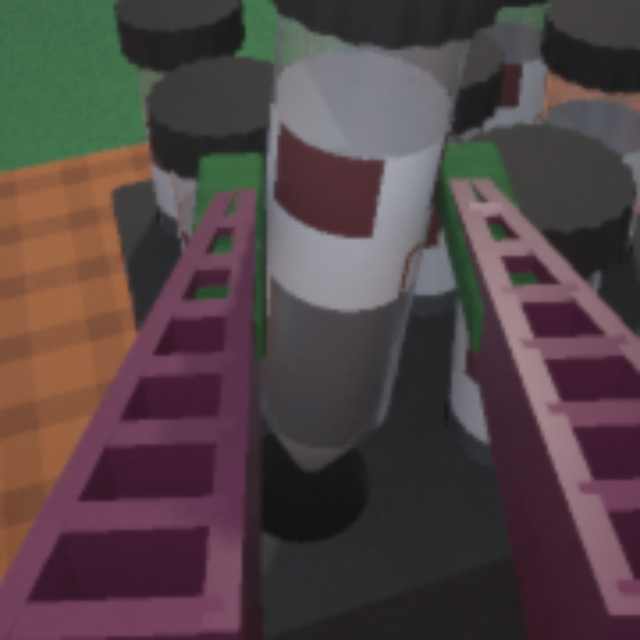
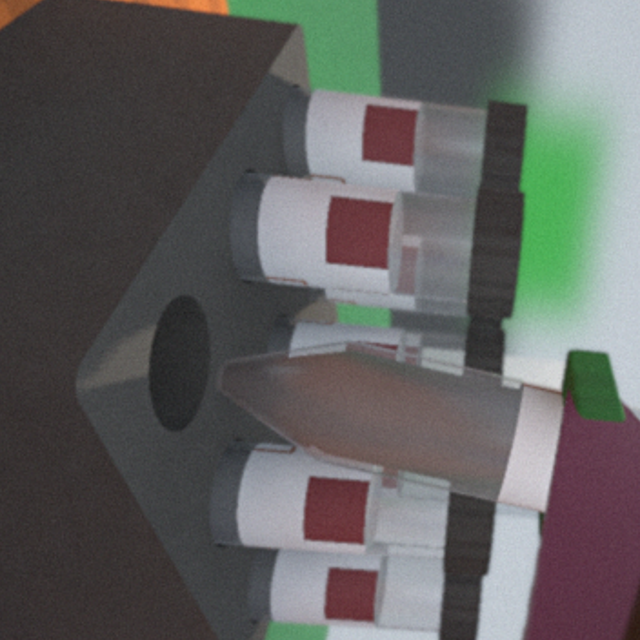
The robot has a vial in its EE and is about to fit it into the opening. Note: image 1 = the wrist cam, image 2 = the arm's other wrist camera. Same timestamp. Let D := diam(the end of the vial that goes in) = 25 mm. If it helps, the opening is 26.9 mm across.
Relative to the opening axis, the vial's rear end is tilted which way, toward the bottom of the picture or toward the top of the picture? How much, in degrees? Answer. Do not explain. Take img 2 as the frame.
down, 8°
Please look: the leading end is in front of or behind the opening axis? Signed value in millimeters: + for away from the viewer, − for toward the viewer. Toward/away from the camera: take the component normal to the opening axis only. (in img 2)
0.6
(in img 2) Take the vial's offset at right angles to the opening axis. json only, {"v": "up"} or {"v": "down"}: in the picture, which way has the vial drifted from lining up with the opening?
{"v": "down"}
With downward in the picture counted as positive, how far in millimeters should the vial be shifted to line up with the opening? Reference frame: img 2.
-1.6 mm
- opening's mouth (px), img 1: (303, 480)
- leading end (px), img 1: (310, 457)
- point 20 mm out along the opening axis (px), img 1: (299, 414)
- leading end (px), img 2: (223, 375)
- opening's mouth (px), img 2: (182, 363)
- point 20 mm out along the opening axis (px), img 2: (286, 373)
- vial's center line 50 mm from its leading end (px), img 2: (470, 431)
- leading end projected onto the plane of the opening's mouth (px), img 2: (183, 371)
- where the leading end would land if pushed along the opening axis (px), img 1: (311, 481)
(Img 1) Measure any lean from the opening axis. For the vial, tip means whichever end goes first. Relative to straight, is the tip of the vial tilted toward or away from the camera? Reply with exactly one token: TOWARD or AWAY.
AWAY
